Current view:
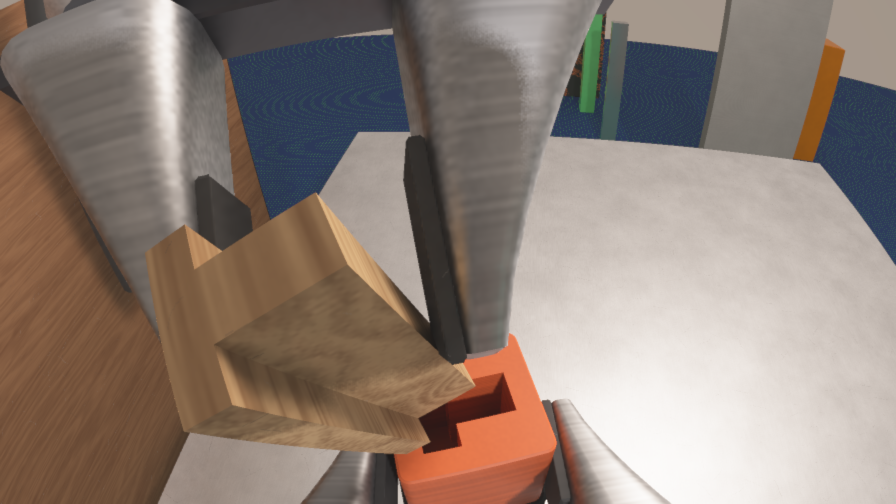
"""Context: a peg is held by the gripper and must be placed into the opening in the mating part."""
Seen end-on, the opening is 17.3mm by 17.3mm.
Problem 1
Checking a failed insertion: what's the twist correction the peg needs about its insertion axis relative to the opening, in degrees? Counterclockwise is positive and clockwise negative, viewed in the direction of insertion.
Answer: -12°

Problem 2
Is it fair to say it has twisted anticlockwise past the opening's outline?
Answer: Yes

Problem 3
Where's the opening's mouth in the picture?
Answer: (462, 401)

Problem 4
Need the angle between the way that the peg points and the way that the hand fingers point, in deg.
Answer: 71°

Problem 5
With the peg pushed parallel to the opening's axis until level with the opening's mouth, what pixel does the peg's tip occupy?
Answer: (429, 412)

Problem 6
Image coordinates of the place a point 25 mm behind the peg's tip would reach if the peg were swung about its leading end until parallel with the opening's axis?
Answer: (410, 285)

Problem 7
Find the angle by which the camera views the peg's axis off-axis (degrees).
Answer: 16°

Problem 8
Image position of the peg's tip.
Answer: (426, 392)

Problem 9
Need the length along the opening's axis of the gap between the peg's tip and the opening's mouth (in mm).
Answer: 6.7 mm

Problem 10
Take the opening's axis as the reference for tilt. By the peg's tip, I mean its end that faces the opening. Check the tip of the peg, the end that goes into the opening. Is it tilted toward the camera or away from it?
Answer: Away from it

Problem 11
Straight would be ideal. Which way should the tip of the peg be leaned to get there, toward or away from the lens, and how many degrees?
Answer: Toward the lens, 24°

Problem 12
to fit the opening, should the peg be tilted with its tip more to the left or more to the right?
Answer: left

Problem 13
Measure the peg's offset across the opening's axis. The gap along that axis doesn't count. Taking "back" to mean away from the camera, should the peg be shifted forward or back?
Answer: back

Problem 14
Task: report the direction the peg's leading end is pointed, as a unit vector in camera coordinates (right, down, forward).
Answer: [0.20, 0.39, 0.90]

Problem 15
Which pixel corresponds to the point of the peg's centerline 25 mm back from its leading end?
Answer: (373, 364)
